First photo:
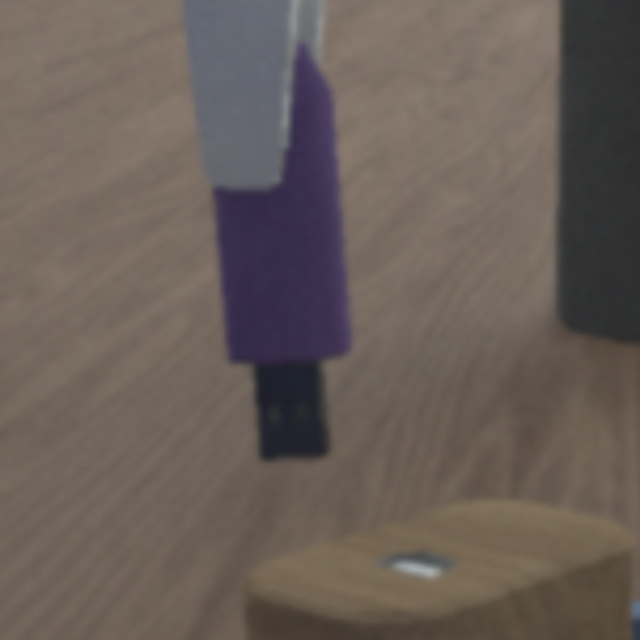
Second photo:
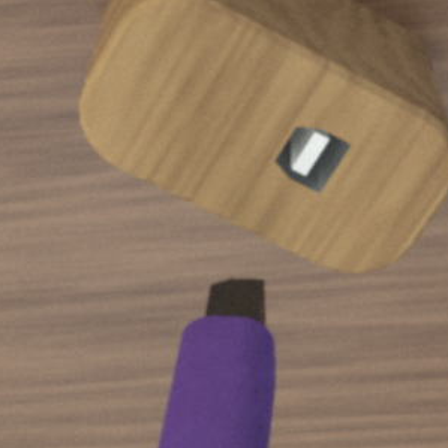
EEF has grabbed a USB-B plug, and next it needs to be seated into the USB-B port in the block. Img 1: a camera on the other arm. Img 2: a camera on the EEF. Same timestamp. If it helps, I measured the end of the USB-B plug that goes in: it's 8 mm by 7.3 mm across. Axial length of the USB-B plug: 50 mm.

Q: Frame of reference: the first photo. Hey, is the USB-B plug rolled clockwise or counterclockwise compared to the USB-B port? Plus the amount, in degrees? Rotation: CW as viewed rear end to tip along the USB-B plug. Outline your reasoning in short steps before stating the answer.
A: Across its tip, its midline runs from (266, 457) to (330, 454)
Matched to the USB-B port, that would run from (275, 454) to (322, 457)
So it's rolled about 31° counterclockwise
=> counterclockwise, 31°

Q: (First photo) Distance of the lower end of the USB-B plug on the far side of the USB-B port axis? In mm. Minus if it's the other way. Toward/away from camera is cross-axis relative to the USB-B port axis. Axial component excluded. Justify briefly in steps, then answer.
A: The first photo: tip at (298, 455), USB-B port at (419, 562)
The second photo: tip at (238, 300), USB-B port at (310, 156)
Let g be the gap along the axis, d the offset away from the first photo's camera, and s the offset to the right in the first photo
s ≈ -14.5 mm
In the first photo it looks 13.0 mm out along the axis: 0.96 g + 0.29 d + 0.01 s = 13.0
In the second photo it looks -11.4 mm across the axis (right is positive): -0.99 d - 0.12 s = -11.4
Solving: g = 9.7 mm, d = 13.3 mm
=> 13.3

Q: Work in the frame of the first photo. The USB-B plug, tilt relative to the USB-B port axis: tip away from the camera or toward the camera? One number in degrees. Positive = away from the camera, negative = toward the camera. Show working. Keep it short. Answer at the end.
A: If it were straight, the USB-B plug would be seen about 76° from end-on
It's seen about 82° from end-on
Its rear end leans 82 - 76 = 6° away from the camera, so its tip points toward the camera
=> -6

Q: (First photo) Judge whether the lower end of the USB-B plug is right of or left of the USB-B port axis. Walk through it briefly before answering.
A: Tip at (298, 455), USB-B port at (419, 562)
Gap along the axis ≈ 9.7 mm
Pushed straight in, it lands at (299, 532)
Its miss has a component of 120.3 px left
Scale that way ≈ 8.27 px/mm
Offset = 120.3 / 8.27 = 14.5 mm
=> left
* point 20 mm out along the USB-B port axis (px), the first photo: (420, 397)
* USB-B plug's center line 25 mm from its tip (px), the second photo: (217, 430)
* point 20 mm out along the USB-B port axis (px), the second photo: (316, 228)
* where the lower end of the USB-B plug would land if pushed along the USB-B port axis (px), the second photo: (239, 263)

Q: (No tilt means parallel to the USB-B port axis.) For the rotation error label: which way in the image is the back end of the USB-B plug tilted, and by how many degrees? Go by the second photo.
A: Left, 5°

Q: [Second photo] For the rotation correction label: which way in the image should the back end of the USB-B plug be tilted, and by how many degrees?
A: Right, 5°
